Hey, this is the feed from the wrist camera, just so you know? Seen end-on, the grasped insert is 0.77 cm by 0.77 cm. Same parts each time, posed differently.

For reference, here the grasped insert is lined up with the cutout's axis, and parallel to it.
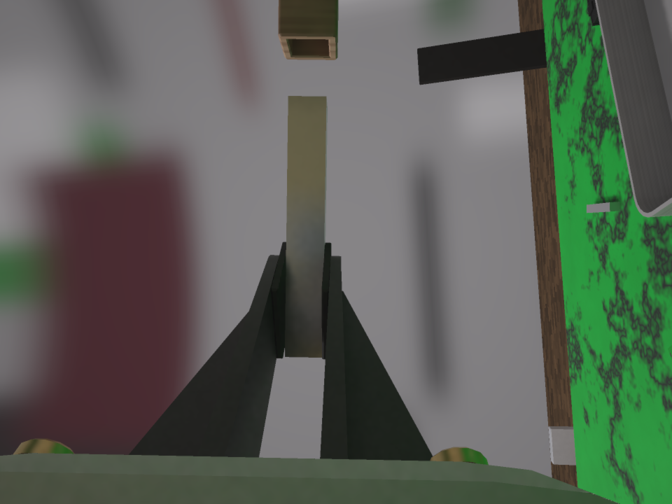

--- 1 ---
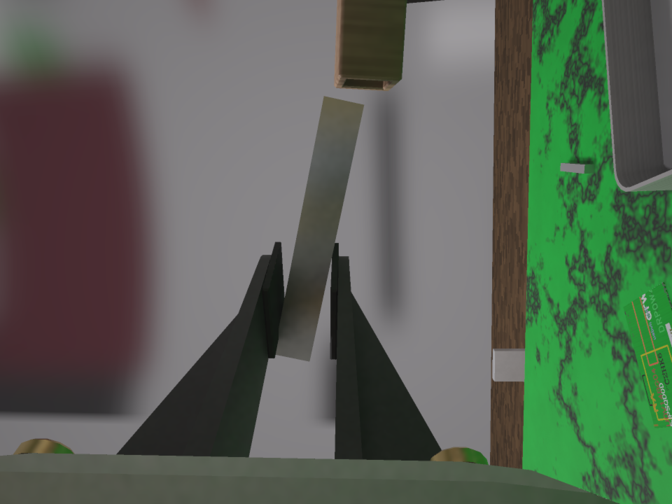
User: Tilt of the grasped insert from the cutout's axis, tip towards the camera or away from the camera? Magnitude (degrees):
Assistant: 0°
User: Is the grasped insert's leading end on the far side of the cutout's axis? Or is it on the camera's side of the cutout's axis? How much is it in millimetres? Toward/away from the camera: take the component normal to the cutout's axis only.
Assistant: 0.0 mm
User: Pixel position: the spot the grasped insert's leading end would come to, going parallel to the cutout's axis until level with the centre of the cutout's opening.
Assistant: (344, 83)

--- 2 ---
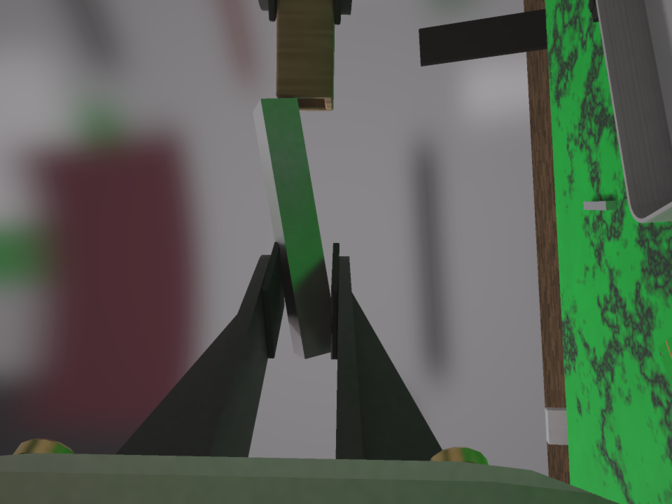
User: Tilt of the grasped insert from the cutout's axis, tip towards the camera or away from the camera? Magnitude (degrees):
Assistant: away, 4°
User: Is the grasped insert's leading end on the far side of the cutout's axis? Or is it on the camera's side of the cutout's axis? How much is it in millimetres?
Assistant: camera's side, 2.7 mm
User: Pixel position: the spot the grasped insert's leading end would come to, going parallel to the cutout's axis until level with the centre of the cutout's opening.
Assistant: (274, 99)

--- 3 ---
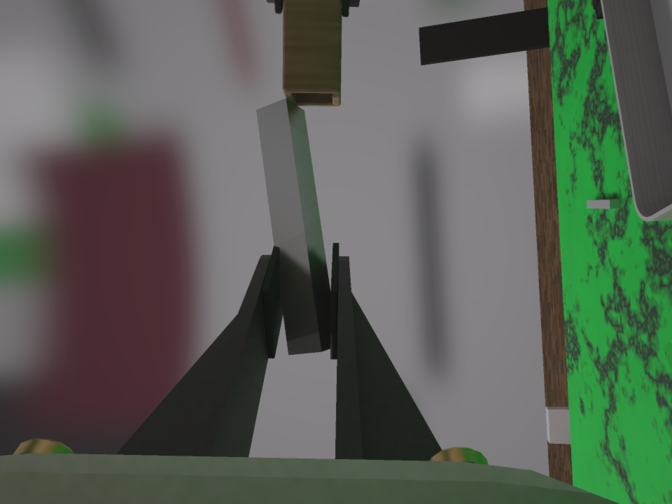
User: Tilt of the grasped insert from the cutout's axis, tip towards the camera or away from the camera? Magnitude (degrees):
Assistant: away, 11°
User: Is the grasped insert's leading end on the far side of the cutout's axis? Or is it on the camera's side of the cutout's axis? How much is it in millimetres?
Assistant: far side, 4.5 mm
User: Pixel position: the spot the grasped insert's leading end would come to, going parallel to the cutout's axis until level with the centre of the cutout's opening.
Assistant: (280, 103)

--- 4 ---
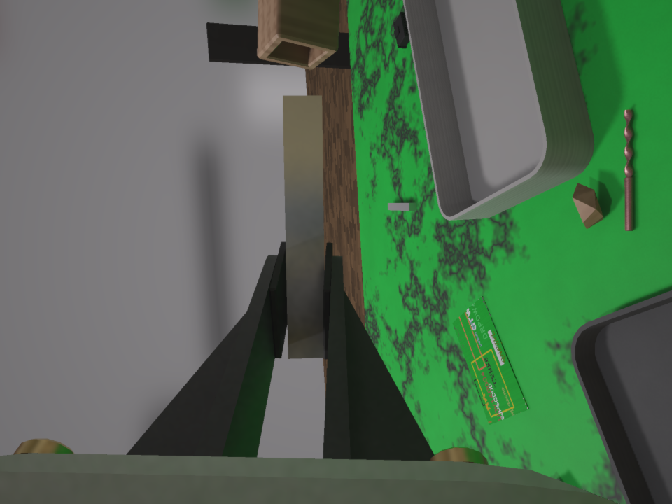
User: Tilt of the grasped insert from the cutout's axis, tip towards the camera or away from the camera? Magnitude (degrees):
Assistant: towards, 1°
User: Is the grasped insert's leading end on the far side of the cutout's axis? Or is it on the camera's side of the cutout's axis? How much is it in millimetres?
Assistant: far side, 9.2 mm
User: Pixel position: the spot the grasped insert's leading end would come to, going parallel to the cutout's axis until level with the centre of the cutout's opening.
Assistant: (303, 73)

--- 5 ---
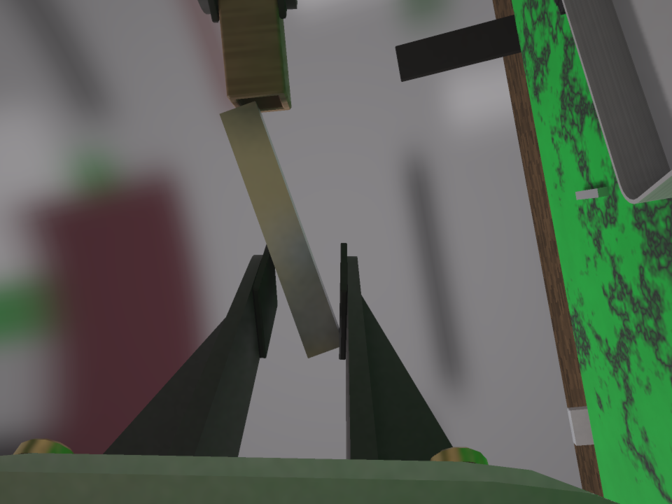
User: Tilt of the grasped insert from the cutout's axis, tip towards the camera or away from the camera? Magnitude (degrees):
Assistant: away, 3°
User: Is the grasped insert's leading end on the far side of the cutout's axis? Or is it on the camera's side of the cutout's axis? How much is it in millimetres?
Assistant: far side, 1.7 mm
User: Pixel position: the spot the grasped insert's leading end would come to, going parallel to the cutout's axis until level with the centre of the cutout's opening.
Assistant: (240, 107)

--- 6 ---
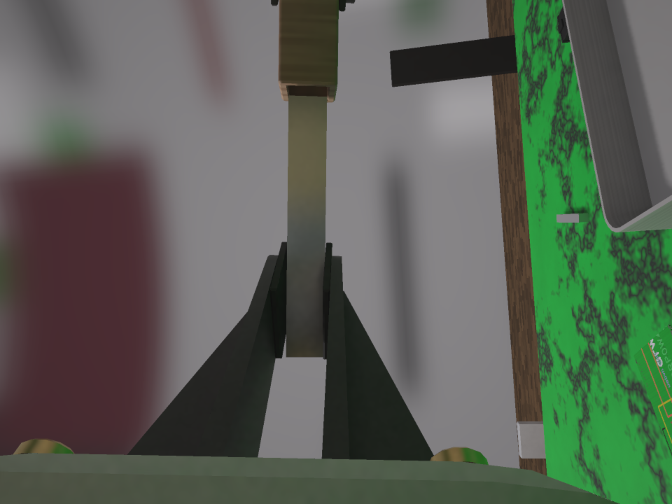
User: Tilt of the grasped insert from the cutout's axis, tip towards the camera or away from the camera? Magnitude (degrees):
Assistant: 0°
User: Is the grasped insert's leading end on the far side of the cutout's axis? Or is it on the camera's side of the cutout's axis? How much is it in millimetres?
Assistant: 0.0 mm
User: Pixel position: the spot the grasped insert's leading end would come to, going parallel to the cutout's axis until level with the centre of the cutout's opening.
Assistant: (308, 93)

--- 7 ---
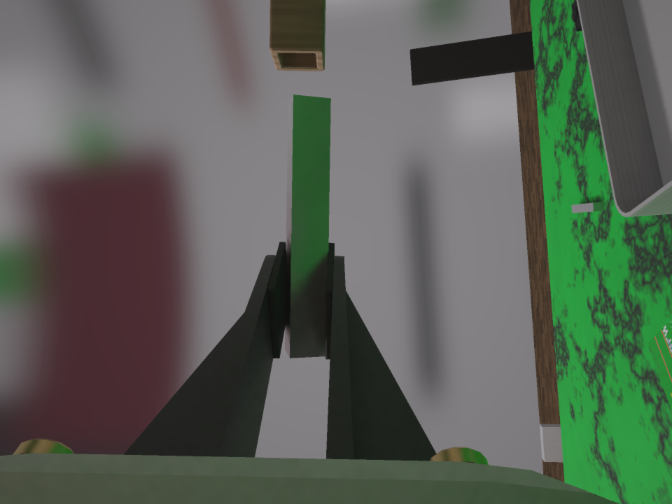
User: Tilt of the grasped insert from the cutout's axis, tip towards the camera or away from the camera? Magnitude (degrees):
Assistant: 0°
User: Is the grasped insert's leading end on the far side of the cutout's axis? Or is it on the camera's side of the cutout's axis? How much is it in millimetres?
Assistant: camera's side, 8.2 mm
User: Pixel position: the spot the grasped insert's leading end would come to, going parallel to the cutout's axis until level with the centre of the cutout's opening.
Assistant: (309, 45)
